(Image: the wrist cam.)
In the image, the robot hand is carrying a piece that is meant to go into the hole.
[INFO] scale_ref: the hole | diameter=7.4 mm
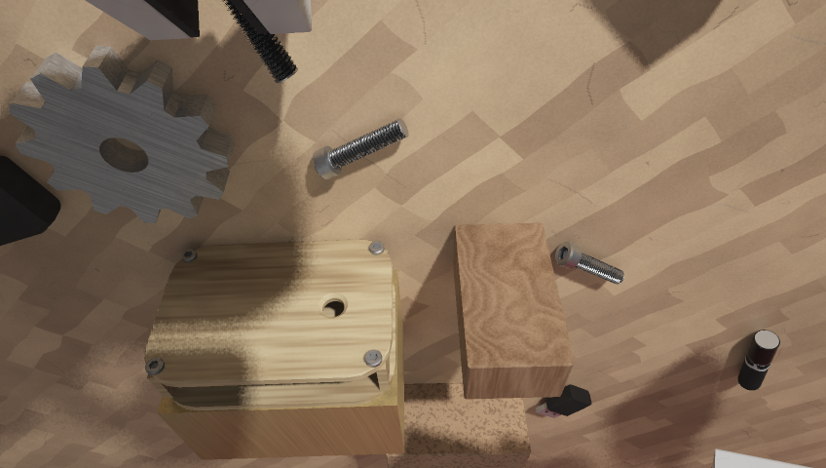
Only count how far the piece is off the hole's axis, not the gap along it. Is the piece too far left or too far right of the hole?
right

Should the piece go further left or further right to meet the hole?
left

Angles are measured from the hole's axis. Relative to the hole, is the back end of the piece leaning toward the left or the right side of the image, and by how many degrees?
Toward the left side, 20 degrees

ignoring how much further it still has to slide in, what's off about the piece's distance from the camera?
it's too far

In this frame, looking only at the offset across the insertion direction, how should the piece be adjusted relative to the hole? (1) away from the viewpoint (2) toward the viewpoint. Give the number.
2

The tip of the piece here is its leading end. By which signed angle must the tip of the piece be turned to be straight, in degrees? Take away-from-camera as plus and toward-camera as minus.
+20°

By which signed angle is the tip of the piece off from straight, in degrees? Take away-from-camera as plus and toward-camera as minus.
-20°
